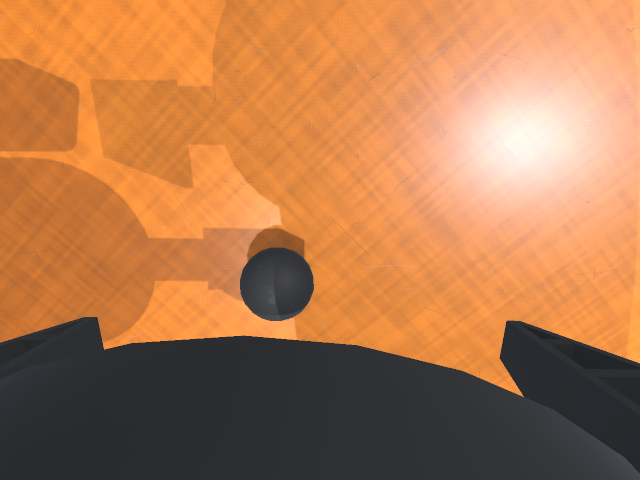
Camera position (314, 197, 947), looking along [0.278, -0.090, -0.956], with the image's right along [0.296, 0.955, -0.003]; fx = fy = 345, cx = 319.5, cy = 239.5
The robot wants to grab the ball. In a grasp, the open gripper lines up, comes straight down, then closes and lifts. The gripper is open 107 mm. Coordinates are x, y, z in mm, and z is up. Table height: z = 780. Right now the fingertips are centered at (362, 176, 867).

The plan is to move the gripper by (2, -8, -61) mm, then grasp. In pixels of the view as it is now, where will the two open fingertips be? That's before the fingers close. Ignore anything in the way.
(172, 266) and (416, 268)

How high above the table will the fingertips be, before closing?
25 mm

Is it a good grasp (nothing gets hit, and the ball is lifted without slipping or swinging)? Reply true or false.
false
